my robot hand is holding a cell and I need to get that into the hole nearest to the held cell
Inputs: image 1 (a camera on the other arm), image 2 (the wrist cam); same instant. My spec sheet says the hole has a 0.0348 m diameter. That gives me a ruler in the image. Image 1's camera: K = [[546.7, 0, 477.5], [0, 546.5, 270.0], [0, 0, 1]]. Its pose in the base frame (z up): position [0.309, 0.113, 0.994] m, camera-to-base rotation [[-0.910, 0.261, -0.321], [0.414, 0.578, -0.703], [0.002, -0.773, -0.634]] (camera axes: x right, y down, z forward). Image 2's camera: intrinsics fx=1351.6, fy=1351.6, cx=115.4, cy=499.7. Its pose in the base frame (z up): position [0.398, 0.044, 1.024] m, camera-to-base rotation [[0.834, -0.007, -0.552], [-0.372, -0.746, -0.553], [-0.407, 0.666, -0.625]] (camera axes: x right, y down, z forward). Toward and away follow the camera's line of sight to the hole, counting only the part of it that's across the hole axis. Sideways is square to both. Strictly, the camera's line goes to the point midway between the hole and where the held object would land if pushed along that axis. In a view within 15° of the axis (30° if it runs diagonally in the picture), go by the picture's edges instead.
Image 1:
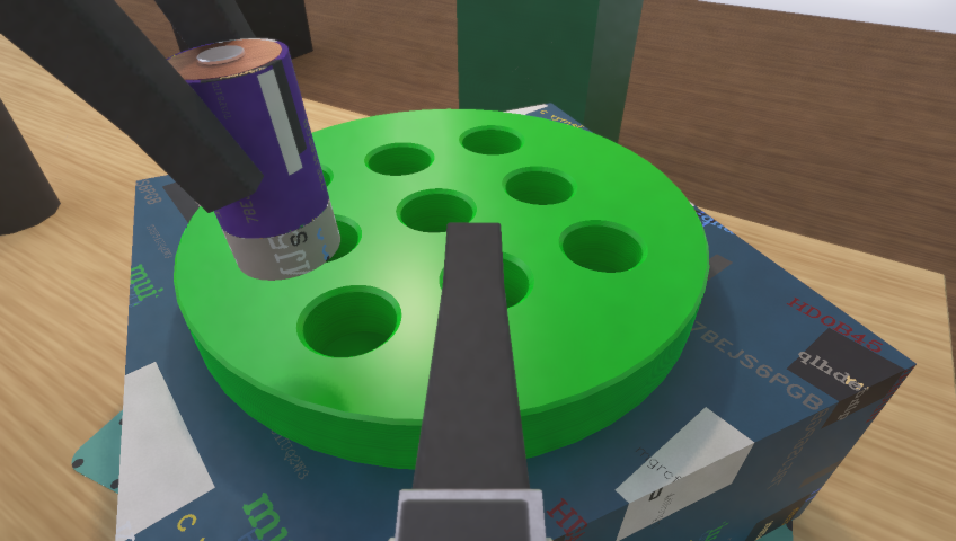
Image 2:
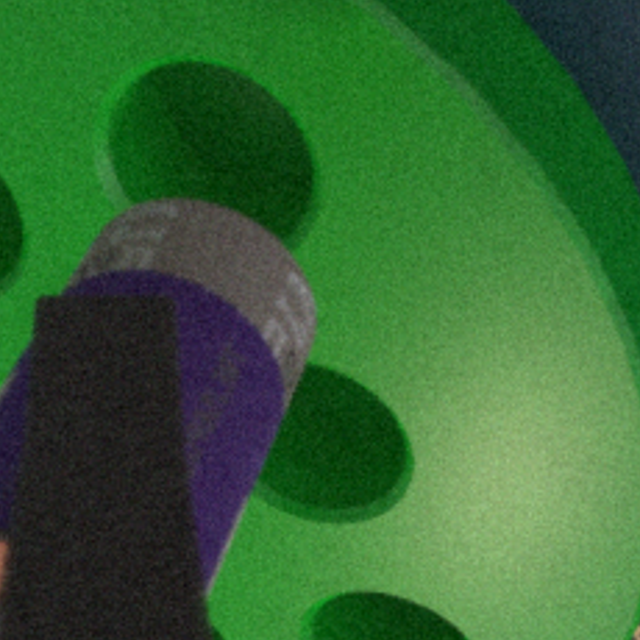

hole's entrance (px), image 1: (349, 318)
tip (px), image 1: (289, 248)
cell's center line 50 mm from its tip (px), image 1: (237, 99)
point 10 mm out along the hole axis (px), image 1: (345, 299)
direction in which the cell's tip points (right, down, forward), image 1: [0.06, 0.77, 0.63]
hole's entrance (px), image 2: (203, 170)
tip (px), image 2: (198, 302)
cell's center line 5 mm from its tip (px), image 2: (187, 324)
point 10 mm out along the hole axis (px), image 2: (179, 204)
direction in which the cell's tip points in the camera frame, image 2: [0.35, -0.68, 0.64]
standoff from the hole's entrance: 36.4 mm
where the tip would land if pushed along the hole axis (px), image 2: (286, 165)
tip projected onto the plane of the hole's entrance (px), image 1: (311, 327)

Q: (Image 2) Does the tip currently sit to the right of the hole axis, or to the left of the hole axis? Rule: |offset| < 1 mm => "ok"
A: right

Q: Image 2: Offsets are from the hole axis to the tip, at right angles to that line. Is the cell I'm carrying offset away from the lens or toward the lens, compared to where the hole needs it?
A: It's offset toward the lens.

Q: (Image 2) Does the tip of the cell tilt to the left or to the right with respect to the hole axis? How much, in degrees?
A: left, 3°

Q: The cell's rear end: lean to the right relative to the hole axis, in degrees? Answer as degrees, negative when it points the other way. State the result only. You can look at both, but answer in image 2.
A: 3
